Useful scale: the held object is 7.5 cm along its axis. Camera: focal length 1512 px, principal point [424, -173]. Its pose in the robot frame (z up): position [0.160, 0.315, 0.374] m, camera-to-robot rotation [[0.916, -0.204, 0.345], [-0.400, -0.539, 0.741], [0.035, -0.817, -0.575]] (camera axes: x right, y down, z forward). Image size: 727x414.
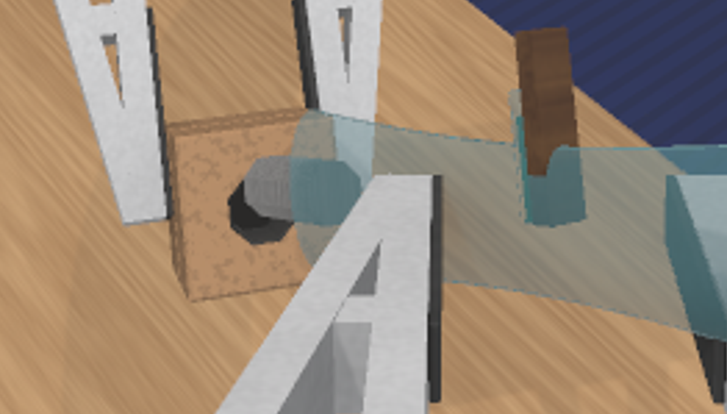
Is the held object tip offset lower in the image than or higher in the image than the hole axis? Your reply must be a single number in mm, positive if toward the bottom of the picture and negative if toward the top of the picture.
-3
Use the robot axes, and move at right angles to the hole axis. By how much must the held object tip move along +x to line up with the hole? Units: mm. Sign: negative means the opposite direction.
0
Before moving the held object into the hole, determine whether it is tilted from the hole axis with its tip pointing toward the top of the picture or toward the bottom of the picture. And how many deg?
1 degree down
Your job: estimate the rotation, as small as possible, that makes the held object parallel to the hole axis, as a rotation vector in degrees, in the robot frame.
[-4, -13, -15]
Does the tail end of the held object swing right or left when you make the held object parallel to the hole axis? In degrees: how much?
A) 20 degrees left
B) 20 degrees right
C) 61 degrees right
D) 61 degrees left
A
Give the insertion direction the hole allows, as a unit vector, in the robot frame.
[0.09, 0.74, -0.67]
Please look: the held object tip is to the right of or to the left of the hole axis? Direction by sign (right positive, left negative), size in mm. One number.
0
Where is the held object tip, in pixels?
[268, 185]
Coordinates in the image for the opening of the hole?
[263, 208]
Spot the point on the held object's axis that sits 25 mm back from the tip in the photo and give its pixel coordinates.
[413, 203]
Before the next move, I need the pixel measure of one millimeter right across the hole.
10.1
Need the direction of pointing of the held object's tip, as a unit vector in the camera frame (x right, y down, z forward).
[-0.56, 0.13, 0.82]
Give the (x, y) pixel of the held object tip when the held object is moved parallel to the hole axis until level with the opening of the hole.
[258, 178]
